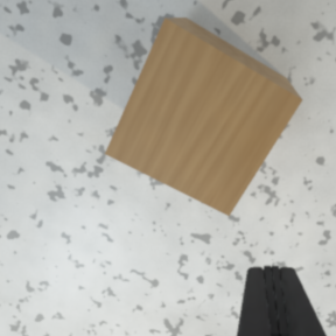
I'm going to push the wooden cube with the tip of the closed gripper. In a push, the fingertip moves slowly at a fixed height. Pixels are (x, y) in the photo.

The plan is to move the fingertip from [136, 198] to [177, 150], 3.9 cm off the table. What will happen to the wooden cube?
It slides along with almost no turn.
